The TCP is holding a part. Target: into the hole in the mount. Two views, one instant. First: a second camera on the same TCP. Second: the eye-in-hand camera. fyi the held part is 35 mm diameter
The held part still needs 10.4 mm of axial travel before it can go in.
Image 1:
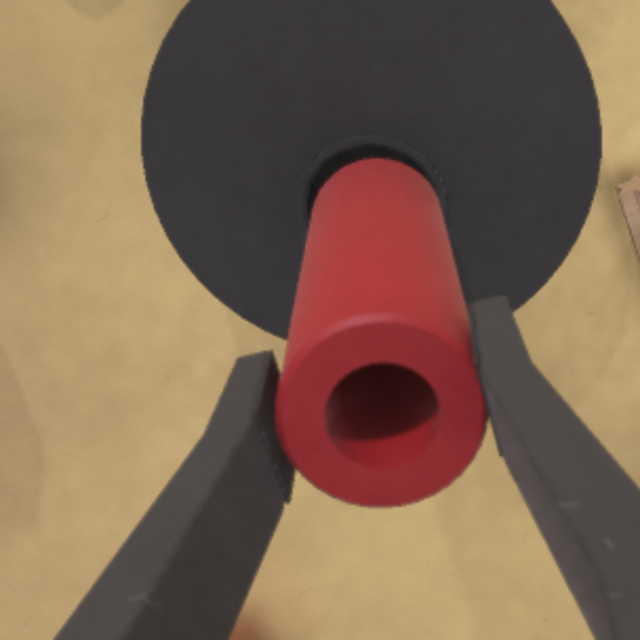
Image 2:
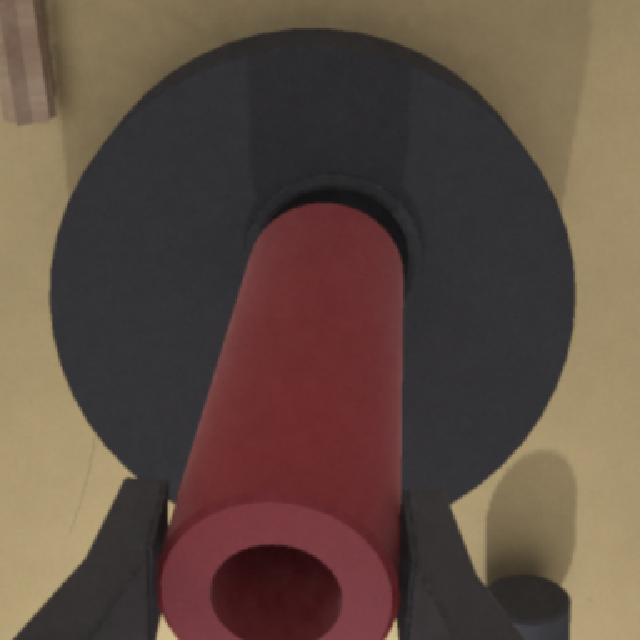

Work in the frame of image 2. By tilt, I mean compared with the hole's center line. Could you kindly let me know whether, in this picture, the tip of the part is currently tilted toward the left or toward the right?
The tip is tilted toward the right.

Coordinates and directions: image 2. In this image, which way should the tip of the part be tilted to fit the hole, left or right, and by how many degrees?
Left, 4 degrees

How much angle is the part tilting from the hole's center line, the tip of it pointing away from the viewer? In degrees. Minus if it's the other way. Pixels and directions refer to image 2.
-5

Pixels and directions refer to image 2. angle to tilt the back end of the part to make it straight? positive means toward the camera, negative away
+5°

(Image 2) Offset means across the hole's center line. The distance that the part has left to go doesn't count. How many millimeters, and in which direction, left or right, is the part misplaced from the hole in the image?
2 mm, left

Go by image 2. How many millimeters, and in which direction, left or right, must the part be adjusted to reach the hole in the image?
2 mm, right

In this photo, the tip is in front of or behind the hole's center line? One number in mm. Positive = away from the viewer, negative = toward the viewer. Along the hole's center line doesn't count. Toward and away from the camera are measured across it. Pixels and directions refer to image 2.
0

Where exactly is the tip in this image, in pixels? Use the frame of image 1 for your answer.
(377, 222)

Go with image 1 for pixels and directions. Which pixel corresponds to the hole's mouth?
(371, 209)

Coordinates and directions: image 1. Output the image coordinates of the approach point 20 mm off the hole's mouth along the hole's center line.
(368, 238)

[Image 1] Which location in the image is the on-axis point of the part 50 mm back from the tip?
(379, 285)

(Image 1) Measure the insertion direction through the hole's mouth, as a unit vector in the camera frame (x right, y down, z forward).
[-0.01, -0.38, 0.93]

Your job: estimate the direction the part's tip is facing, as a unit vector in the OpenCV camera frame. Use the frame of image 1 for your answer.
[-0.05, -0.27, 0.96]

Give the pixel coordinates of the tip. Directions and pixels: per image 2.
(325, 276)

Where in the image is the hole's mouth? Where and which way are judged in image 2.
(333, 263)

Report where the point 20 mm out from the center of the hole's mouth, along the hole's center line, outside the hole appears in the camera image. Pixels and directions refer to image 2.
(335, 291)

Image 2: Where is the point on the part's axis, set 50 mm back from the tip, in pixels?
(308, 383)

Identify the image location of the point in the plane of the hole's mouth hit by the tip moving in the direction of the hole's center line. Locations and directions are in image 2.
(325, 262)

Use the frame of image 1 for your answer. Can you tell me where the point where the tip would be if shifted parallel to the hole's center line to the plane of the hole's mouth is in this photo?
(378, 208)

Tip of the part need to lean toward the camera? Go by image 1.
Yes

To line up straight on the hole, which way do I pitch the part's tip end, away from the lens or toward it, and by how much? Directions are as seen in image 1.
Toward the lens, 7°
